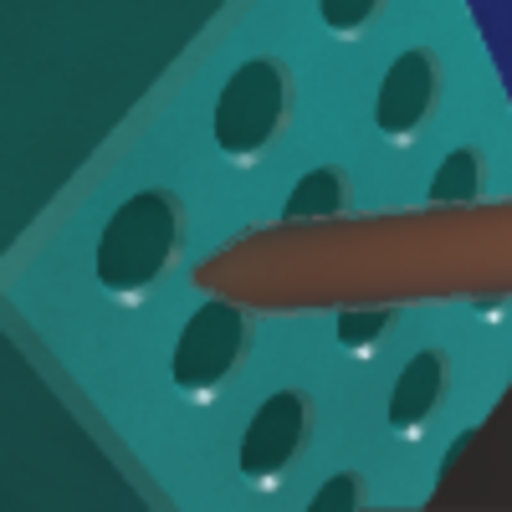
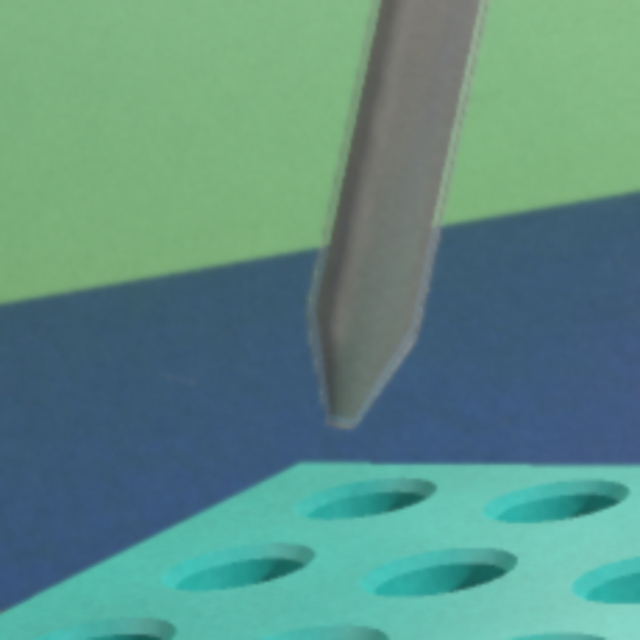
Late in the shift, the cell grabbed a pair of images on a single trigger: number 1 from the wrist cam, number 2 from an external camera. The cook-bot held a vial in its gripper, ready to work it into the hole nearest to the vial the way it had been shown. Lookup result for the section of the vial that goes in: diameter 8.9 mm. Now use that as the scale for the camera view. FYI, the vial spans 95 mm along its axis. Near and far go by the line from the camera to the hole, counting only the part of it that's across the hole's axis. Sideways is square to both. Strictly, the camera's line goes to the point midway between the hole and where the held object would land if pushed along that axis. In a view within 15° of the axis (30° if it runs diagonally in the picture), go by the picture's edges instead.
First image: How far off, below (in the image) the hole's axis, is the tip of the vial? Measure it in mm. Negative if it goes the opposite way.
0.9
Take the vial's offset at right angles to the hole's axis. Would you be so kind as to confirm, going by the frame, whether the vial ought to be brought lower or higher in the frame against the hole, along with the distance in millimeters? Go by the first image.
Higher, 0.9 mm
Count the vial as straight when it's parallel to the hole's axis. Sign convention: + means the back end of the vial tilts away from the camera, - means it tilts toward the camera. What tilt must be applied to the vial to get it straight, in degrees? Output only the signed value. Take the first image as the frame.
+8
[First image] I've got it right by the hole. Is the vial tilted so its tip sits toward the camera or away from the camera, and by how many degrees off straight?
Tip away from the camera, 8°
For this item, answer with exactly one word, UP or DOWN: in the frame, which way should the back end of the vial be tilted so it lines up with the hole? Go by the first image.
DOWN
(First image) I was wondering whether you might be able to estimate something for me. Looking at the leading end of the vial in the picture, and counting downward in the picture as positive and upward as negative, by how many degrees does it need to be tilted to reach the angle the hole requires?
-19°
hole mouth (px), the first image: (143, 246)
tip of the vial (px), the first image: (195, 276)
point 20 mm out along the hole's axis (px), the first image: (305, 306)
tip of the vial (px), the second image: (340, 425)
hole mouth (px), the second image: (365, 498)
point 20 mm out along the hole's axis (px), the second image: (328, 256)
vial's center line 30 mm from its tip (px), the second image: (418, 57)
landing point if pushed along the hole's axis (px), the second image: (351, 502)
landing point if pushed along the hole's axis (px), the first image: (145, 257)
